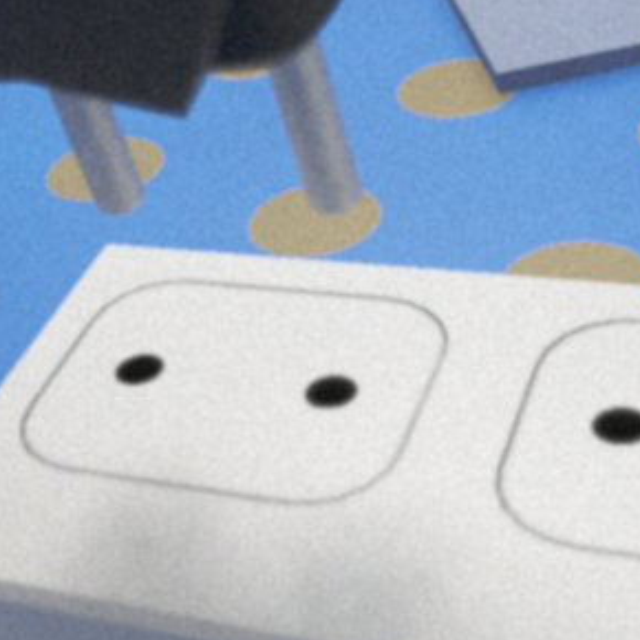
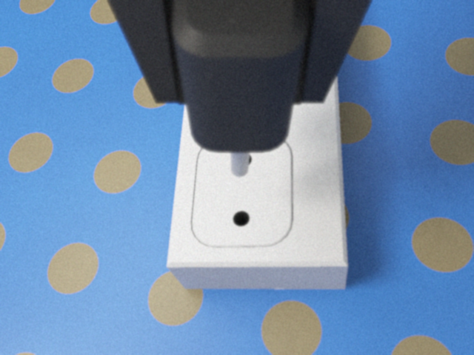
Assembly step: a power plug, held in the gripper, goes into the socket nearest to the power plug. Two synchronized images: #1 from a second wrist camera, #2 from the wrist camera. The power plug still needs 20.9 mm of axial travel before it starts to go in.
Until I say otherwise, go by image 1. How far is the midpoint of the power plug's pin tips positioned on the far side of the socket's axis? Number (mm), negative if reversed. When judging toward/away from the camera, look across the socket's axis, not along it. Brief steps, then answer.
Image 1: bottom at [226, 202], socket at [232, 380]
Image 2: bottom at [239, 136], socket at [242, 188]
Let g be the gap along the axis, d the offset away from image 1's camera, and s the offset to the right in image 1
s ≈ 2.7 mm
In image 1 it looks 14.2 mm out along the axis: 0.79 g + 0.61 d - 0.01 s = 14.2
In image 2 it looks 3.3 mm across the axis (right is positive): -0.98 d - 0.19 s = 3.3
Solving: g = 21.0 mm, d = -3.9 mm
Answer: -3.9

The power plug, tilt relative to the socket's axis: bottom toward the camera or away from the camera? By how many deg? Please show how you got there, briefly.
Bottom at [226, 202]
10 mm back along its center line: [191, 105]
If it were straight, that would be at [204, 94]
The difference has a component of 6.3 px toward the camera
At about 5.88 px/mm, that's 6.3 / 5.88 = 1.1 mm
Its back end leans asin(1.1 / 10) = 6° that way, so its bottom points away from the camera
Answer: Away, 6°

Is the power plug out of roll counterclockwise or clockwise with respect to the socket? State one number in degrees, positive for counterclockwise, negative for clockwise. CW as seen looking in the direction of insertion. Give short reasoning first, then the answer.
Across its bottom, its midline runs from [101, 203] to [362, 201]
Matched to the socket, that would run from [103, 199] to [361, 204]
So it's rolled about 2° counterclockwise
Answer: 2

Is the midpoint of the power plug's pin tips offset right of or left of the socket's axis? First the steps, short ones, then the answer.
Bottom at [226, 202], socket at [232, 380]
Gap along the axis ≈ 20.9 mm
Pushed straight in, it lands at [267, 399]
Its miss has a component of 30.4 px right
Scale that way ≈ 11.14 px/mm
Offset = 30.4 / 11.14 = 2.7 mm
Answer: Right

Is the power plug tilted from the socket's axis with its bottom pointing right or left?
Right
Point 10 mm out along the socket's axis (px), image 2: [237, 171]
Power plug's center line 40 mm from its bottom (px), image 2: [239, 29]
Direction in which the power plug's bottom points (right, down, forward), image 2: [0.00, 0.42, 0.91]
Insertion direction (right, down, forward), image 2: [0.15, 0.46, 0.88]
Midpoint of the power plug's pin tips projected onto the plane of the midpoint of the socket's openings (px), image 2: [250, 175]

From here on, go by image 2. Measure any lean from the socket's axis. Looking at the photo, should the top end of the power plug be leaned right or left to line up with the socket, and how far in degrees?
Left, 7°

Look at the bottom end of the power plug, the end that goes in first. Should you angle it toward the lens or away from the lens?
toward

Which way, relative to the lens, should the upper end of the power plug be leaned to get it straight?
Away from the lens
